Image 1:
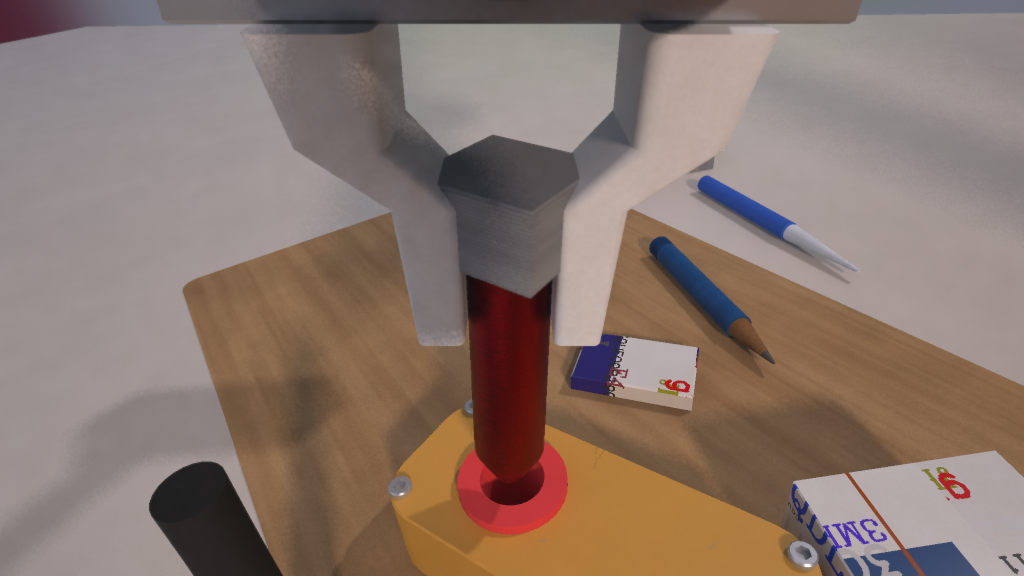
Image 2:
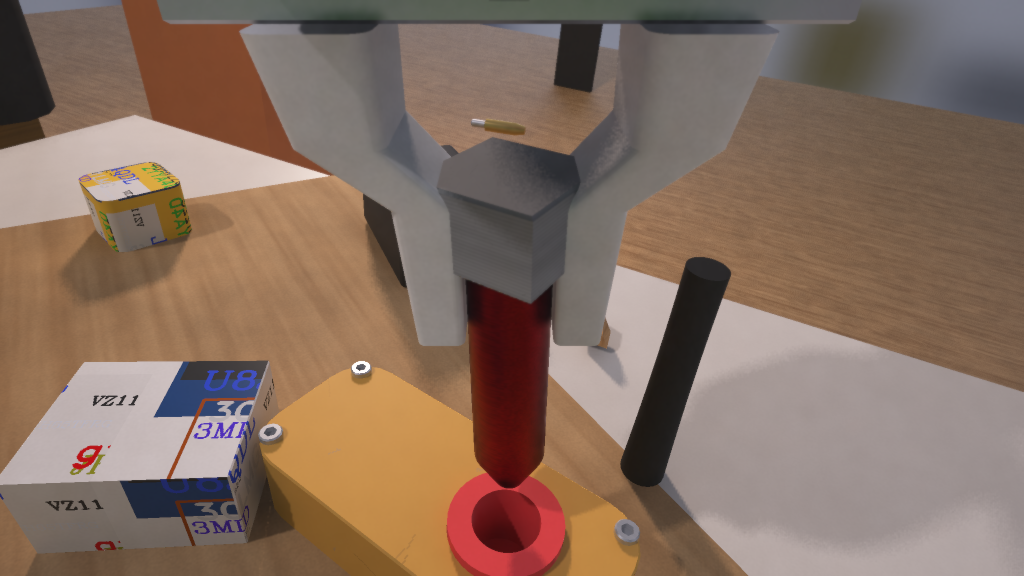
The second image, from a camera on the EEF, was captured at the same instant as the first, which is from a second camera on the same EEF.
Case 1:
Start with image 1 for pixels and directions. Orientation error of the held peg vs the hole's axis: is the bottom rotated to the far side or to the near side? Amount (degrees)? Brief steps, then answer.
Bottom at (509, 471)
50 mm back along its center line: (509, 290)
If it were straight, that would be at (485, 290)
The difference has a component of 2.2 px to the near side
At about 3.08 px/mm, that's 2.2 / 3.08 = 0.7 mm
Its rear end leans asin(0.7 / 50) = 1° that way, so its bottom points to the far side
So: 1° to the far side
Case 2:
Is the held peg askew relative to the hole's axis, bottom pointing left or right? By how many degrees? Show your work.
Bottom at (509, 471)
50 mm back along its center line: (509, 290)
If it were straight, that would be at (485, 290)
The difference has a component of 23.5 px right
At about 5.53 px/mm, that's 23.5 / 5.53 = 4.2 mm
Its rear end leans asin(4.2 / 50) = 5° that way, so its bottom points left
So: 5° left
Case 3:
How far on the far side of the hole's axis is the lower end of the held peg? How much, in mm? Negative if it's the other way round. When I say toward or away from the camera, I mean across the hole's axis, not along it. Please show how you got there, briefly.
Image 1: bottom at (509, 471), hole at (512, 476)
Image 2: bottom at (509, 476), hole at (506, 519)
Let g be the gap along the axis, d the offset away from image 1's camera, and s the offset to the right in image 1
s ≈ -0.4 mm
In image 1 it looks 1.3 mm out along the axis: 0.62 g + 0.79 d = 1.3
In image 2 it looks 9.1 mm out along the axis: 0.56 g - 0.81 d - 0.19 s = 9.1
Solving: g = 8.7 mm, d = -5.2 mm
So: -5.2
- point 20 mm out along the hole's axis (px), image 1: (504, 419)
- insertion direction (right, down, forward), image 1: [0.09, 0.84, 0.54]
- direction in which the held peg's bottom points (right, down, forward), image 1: [0.00, 0.84, 0.55]
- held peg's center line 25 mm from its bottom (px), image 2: (509, 396)
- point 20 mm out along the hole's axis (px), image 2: (514, 462)
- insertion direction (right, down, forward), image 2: [-0.09, 0.83, 0.55]
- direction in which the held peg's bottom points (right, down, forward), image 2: [0.00, 0.84, 0.55]
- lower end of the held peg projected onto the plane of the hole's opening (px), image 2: (506, 499)
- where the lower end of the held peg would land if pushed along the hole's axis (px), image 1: (512, 495)
